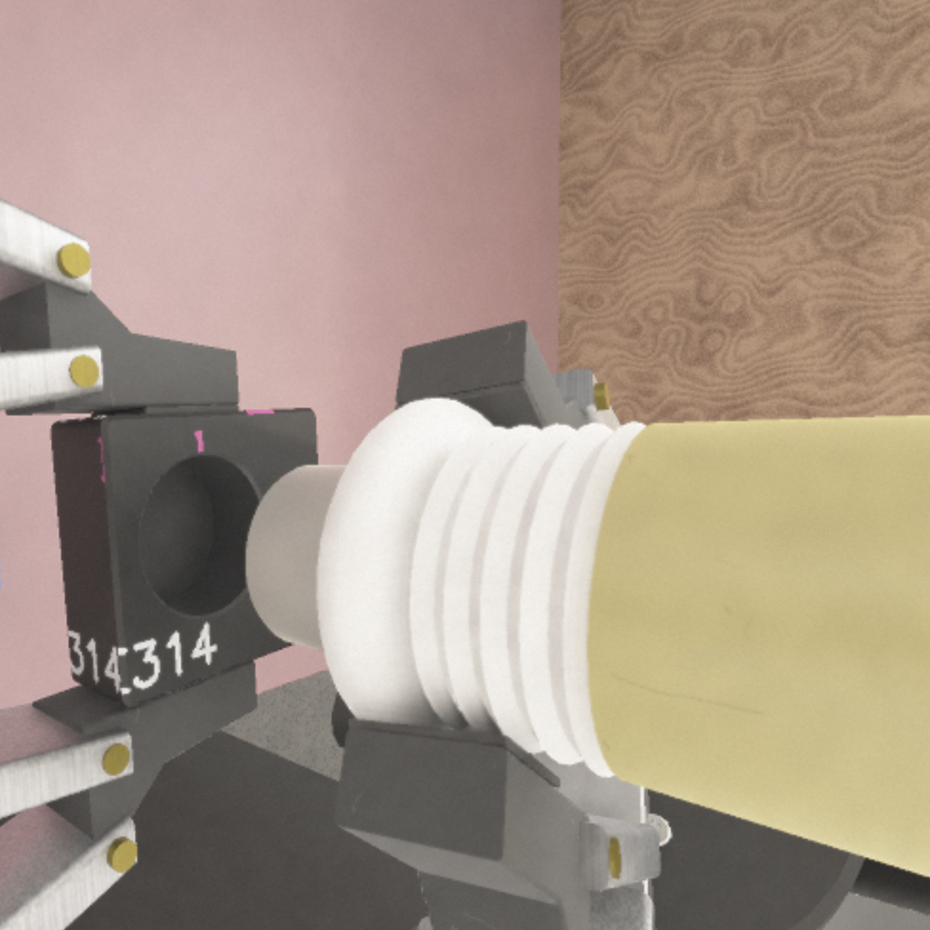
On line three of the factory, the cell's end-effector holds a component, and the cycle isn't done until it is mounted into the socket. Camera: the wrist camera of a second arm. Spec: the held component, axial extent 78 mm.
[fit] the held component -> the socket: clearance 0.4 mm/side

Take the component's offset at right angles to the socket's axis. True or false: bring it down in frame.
False
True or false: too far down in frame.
True
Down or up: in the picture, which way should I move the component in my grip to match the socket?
up
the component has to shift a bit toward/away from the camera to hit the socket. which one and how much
toward, 2 mm
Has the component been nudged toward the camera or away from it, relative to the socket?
Away from it
